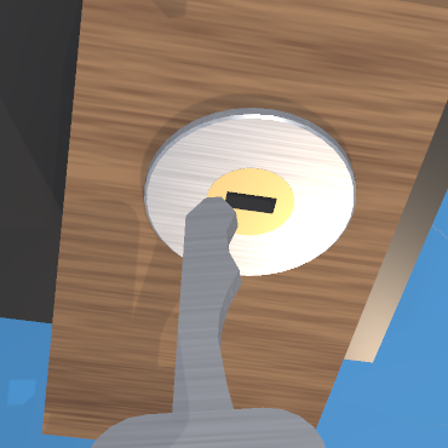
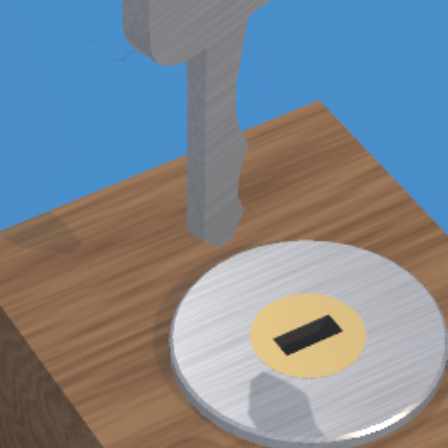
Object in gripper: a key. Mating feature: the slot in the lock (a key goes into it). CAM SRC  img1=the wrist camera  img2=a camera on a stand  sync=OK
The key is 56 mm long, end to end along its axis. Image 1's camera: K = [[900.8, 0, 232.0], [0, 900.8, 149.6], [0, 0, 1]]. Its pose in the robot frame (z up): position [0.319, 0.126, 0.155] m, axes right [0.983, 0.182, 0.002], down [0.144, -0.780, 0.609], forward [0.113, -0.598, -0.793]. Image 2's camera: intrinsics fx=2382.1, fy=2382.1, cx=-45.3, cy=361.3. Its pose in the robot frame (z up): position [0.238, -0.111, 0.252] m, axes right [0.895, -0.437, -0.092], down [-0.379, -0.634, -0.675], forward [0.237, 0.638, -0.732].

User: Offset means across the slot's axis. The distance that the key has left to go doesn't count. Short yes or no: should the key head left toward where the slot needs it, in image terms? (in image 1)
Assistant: No
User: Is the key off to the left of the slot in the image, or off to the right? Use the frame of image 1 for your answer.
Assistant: It's off to the left.
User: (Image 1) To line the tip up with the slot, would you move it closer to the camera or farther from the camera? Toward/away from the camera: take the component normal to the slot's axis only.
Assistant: farther
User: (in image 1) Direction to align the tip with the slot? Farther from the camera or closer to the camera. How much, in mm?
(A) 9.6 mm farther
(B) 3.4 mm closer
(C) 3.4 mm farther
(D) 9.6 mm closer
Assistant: A
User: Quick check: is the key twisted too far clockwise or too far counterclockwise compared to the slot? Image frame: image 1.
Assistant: counterclockwise
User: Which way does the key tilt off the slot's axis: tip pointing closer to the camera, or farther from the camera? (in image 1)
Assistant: closer
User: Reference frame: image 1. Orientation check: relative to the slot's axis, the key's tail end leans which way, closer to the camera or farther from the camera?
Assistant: farther
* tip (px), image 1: (214, 204)
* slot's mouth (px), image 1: (250, 202)
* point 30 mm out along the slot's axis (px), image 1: (254, 368)
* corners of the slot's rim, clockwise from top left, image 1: (227, 191), (277, 198), (272, 213), (223, 206)
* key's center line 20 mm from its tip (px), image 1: (210, 328)
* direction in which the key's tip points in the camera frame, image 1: [0.01, -0.64, 0.76]
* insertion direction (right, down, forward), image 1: [0.00, -0.61, 0.79]
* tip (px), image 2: (216, 237)
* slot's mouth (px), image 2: (307, 335)
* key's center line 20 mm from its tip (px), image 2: (219, 105)
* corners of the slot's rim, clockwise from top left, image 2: (272, 339), (328, 314), (343, 331), (286, 356)
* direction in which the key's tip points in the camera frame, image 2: [0.07, 0.64, 0.76]
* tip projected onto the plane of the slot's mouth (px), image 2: (218, 309)
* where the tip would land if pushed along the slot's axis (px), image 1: (215, 150)
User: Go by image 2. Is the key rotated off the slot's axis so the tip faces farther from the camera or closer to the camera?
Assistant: farther
